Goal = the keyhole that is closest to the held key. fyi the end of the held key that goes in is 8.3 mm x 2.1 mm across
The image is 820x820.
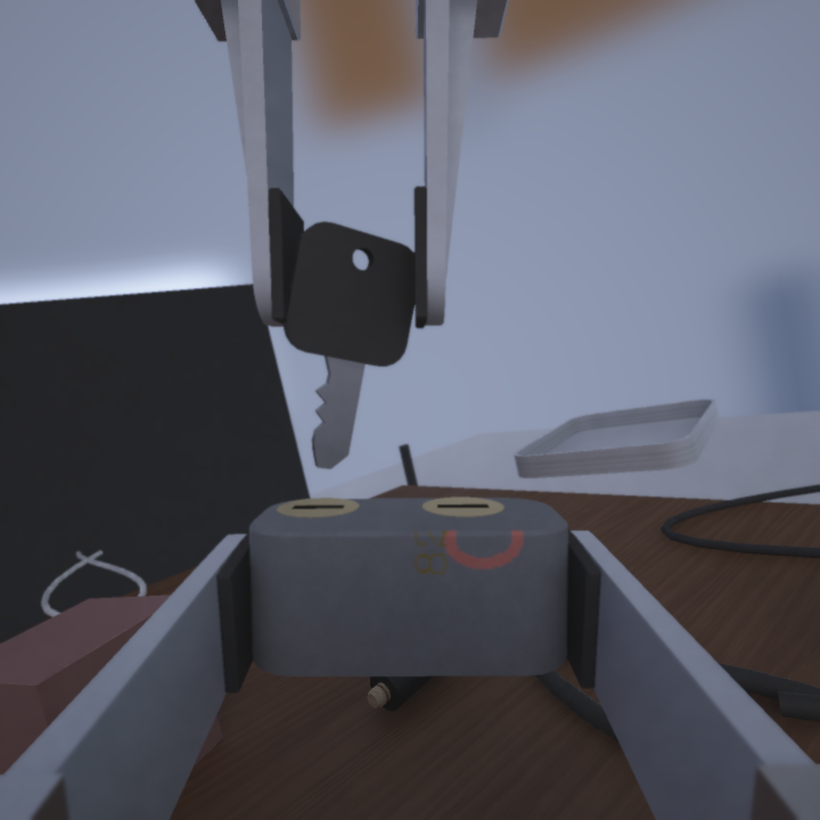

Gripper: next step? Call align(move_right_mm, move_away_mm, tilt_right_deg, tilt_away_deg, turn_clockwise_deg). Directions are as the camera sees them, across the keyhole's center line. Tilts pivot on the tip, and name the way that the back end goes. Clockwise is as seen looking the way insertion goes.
align(-0.9, -6.1, -11, 1, 24)

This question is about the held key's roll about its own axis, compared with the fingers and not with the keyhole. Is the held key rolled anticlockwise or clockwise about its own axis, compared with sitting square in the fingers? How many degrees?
anticlockwise, 24°

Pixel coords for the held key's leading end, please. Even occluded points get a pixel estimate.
(323, 467)

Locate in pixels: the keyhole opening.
(318, 507)

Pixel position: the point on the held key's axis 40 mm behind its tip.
(361, 254)

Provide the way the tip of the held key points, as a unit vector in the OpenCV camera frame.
[-0.19, 0.98, 0.05]

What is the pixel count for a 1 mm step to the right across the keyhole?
5.8

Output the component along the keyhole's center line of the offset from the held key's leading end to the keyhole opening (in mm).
6.0 mm

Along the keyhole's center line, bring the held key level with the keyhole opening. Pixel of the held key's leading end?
(323, 499)
